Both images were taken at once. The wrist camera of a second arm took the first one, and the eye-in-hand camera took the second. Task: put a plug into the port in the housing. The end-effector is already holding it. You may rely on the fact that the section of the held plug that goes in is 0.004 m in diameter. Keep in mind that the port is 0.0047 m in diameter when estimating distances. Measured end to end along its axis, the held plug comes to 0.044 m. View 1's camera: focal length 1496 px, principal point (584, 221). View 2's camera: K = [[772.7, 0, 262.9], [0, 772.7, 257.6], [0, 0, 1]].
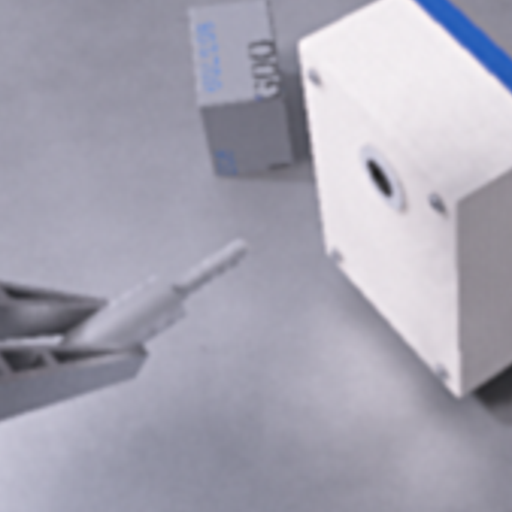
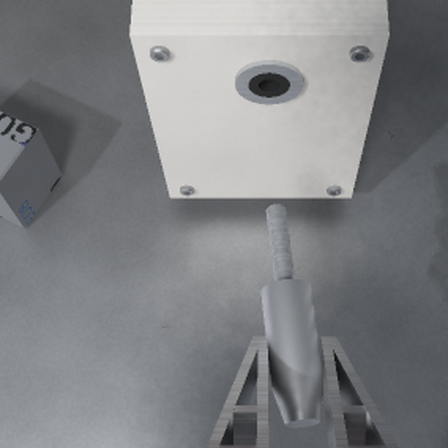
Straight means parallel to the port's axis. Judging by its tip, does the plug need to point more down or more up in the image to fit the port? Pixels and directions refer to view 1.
down
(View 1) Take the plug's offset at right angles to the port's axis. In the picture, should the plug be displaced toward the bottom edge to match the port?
Yes
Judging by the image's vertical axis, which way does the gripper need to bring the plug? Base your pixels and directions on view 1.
Down
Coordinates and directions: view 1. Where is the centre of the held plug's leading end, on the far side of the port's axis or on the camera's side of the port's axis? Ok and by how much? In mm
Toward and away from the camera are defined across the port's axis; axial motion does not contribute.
camera's side, 4.4 mm
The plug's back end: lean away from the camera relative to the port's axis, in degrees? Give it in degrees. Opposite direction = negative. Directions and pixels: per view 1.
-5.8
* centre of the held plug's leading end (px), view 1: (246, 246)
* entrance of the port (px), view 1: (379, 178)
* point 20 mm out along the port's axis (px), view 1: (298, 225)
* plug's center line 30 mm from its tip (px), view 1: (116, 331)
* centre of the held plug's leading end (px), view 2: (275, 207)
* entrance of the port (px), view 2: (269, 85)
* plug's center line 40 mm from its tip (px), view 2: (300, 401)
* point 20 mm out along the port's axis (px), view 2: (269, 164)
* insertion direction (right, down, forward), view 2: [0.00, -0.93, 0.38]
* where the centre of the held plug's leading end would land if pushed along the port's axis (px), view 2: (274, 73)
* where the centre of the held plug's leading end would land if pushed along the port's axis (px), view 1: (381, 167)
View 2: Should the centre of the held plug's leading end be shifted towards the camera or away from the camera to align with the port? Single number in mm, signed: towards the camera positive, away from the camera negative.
-4.5
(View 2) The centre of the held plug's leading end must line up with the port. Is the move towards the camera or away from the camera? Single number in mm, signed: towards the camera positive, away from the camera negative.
-4.5
